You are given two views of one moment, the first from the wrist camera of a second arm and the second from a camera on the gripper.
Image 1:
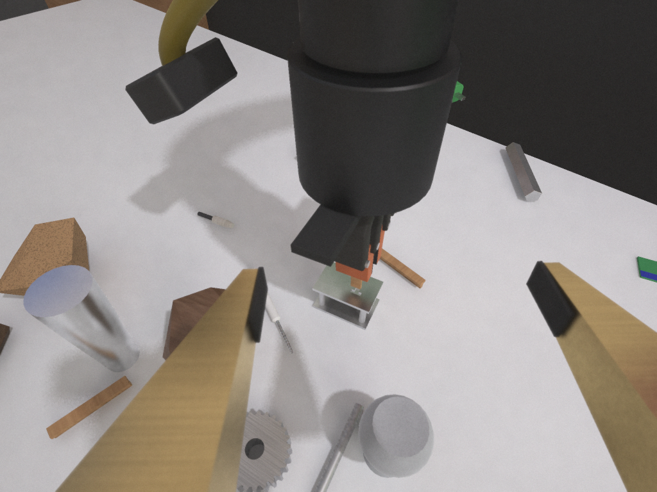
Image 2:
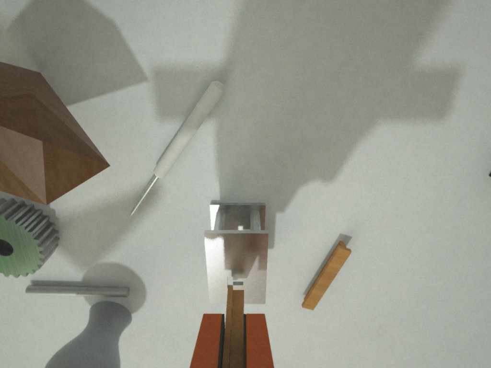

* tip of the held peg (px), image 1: (357, 284)
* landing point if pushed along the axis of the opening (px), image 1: (356, 288)
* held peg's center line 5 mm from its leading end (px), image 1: (357, 279)
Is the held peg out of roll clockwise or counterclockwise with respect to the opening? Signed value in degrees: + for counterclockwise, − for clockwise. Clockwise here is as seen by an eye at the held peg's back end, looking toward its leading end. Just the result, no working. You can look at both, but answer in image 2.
0
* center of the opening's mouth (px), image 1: (357, 289)
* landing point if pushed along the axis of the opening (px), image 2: (236, 281)
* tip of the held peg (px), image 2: (236, 291)
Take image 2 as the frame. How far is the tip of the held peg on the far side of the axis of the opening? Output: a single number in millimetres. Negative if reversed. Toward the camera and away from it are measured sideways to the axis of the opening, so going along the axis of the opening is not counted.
-1
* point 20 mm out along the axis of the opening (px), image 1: (359, 273)
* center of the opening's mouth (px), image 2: (235, 282)
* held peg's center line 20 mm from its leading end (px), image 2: (234, 326)
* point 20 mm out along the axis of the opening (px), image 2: (233, 316)
